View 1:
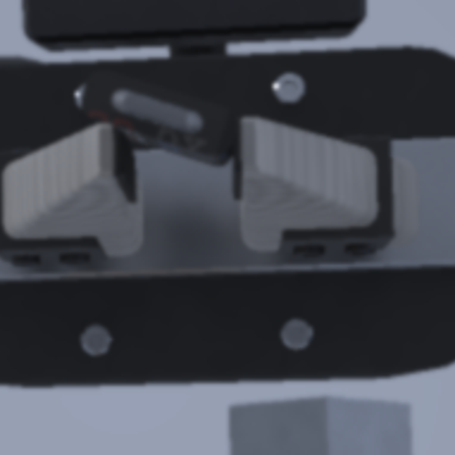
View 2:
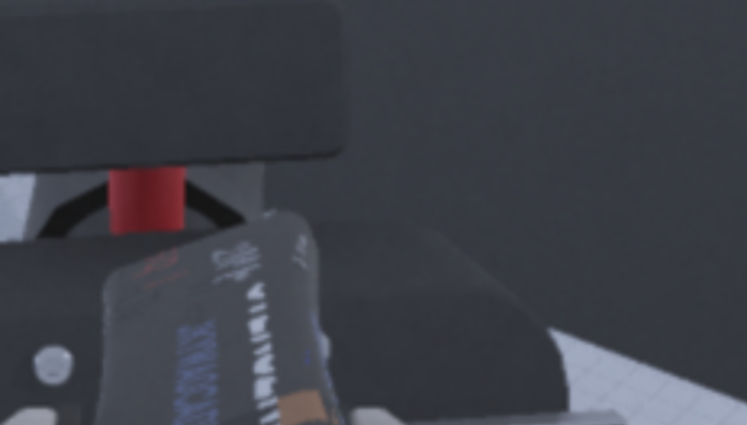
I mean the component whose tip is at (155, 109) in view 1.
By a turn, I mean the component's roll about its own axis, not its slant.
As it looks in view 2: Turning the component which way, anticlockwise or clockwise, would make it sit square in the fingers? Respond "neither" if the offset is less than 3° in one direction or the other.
clockwise
